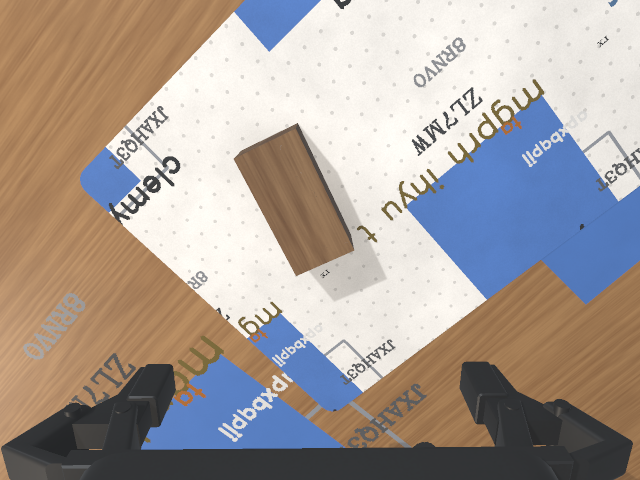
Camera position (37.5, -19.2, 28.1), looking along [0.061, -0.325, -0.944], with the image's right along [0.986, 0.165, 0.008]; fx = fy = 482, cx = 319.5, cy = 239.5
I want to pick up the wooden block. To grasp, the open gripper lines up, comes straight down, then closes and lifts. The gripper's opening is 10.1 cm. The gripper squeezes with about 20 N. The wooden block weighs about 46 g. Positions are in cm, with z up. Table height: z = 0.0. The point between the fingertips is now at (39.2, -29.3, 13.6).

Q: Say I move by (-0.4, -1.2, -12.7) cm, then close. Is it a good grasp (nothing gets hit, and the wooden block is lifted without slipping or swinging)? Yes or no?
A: No

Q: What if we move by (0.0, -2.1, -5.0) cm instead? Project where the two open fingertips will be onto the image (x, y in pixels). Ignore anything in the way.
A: (201, 350) and (418, 348)

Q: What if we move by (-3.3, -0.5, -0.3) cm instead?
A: (83, 371) and (365, 369)

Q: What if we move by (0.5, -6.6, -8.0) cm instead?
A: (215, 392) and (397, 391)

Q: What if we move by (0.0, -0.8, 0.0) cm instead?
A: (173, 396) and (454, 393)

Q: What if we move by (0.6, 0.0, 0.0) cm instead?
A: (192, 380) and (477, 378)

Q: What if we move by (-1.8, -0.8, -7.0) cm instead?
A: (176, 301) and (381, 300)
